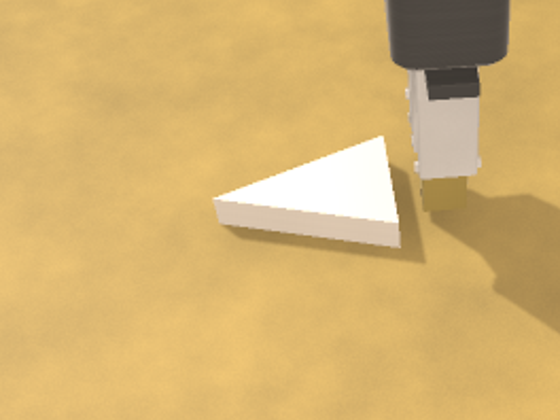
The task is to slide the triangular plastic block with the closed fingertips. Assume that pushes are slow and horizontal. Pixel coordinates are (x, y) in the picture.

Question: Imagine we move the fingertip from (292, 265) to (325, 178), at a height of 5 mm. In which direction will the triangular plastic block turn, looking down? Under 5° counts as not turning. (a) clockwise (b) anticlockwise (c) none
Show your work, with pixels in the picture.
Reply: In the picture, it goes mostly up.
The center of mass is at (333, 197).
The push's line passes left of the center of mass.
Pushing up, left of the center of mass, turns it clockwise.
Answer: a
